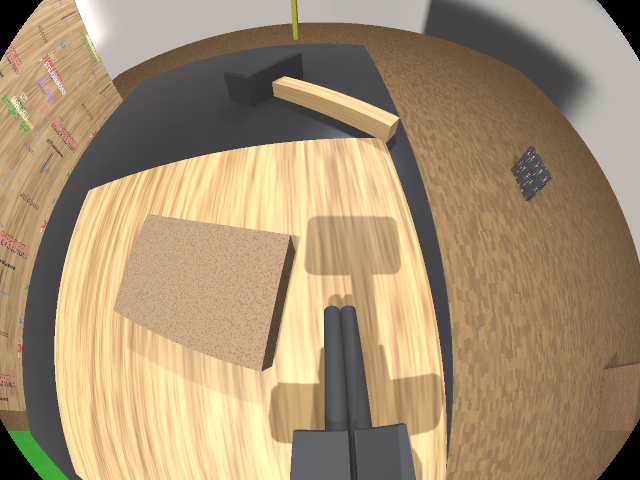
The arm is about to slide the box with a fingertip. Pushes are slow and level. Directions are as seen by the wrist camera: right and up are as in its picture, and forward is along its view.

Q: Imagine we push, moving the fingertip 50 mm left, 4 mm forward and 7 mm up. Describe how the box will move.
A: It slides along with almost no turn.

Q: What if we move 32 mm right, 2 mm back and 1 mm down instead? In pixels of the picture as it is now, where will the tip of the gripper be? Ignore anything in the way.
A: (395, 312)
